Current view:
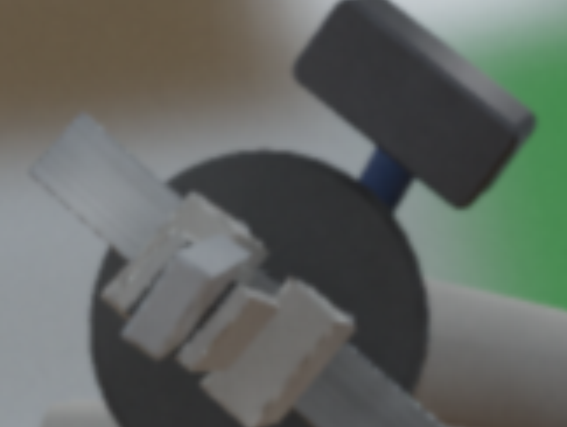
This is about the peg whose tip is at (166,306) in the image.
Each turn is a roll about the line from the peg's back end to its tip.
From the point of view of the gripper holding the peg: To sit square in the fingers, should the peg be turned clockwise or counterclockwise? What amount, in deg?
counterclockwise, 6.0 degrees
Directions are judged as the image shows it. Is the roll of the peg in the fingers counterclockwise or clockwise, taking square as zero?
counterclockwise
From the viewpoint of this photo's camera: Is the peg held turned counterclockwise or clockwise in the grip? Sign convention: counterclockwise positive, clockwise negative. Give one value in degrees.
6.0
